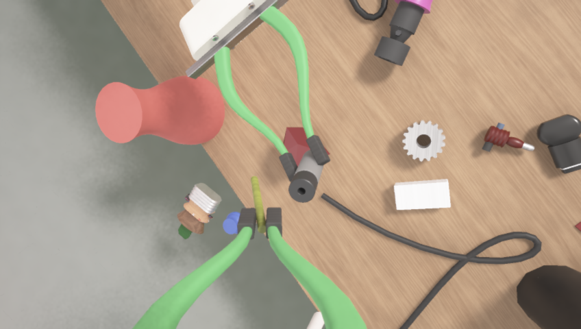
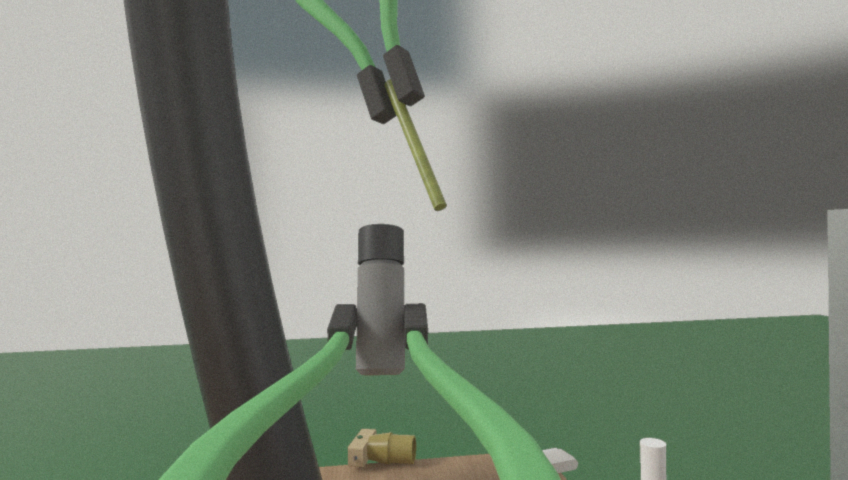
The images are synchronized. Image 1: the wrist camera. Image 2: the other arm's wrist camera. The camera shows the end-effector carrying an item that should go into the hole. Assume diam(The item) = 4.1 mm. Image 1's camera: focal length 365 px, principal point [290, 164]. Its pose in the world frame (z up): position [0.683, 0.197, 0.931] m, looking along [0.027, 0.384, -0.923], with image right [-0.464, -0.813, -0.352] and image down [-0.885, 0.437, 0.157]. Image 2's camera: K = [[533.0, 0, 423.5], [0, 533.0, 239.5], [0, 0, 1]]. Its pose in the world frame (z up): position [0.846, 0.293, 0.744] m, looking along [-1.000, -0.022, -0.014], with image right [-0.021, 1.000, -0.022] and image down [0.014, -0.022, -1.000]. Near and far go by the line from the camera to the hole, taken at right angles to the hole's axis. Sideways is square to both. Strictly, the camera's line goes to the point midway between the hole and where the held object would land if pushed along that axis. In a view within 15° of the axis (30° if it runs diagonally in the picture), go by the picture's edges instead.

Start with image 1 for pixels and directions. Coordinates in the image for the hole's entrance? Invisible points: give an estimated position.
[301, 191]
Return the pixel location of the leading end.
[254, 179]
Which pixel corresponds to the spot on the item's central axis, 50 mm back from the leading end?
[262, 228]
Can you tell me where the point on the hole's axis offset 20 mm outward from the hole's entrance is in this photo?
[294, 209]
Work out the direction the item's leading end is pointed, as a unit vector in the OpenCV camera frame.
[-0.16, -0.39, 0.91]
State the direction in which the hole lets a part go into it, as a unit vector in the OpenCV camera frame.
[0.21, -0.40, 0.89]
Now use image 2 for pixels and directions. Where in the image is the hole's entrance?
[381, 230]
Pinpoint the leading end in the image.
[440, 207]
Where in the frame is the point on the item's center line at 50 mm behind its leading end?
[391, 85]
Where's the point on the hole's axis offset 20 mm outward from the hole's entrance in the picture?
[381, 173]
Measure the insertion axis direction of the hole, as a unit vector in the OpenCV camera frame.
[0.02, 0.96, -0.27]
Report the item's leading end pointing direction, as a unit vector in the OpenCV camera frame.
[0.32, 0.84, -0.44]
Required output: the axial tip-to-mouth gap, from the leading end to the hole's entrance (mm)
1 mm
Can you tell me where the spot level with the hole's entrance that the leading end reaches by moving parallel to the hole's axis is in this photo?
[440, 210]
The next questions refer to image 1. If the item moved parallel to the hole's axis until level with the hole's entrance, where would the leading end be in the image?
[254, 178]
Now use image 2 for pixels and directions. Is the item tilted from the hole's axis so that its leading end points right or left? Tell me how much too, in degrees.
Right, 17 degrees
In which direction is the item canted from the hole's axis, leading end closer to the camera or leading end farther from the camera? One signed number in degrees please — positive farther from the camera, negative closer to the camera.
-12
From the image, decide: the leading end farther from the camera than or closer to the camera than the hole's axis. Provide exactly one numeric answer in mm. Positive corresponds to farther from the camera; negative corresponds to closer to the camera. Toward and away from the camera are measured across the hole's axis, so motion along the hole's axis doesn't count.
-20
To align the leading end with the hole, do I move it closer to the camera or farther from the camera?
Farther
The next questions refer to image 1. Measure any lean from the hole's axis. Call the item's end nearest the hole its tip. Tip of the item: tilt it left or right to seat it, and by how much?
Right by 19°
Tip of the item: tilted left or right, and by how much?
Left by 19°
